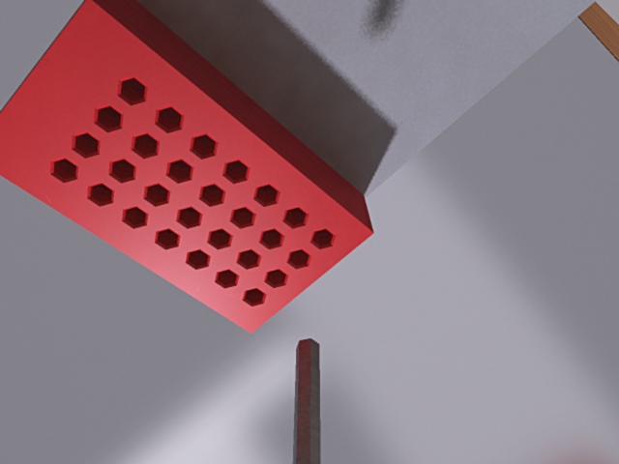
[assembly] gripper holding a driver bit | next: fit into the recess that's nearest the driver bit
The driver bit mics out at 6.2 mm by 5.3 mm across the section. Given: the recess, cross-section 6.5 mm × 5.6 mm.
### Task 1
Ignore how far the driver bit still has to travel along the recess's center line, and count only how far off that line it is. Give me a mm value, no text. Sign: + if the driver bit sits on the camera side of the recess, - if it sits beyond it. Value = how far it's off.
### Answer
-0.9

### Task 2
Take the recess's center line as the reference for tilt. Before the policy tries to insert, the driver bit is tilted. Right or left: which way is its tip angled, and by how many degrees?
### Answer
Right, 4 degrees

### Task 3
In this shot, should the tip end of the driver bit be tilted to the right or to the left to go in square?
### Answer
It should be tilted to the left.

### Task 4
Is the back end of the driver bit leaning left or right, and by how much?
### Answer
Left, 4°

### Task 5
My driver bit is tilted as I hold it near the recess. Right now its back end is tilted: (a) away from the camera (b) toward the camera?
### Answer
a

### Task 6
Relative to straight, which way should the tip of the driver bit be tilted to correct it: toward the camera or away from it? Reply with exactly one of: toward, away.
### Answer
away
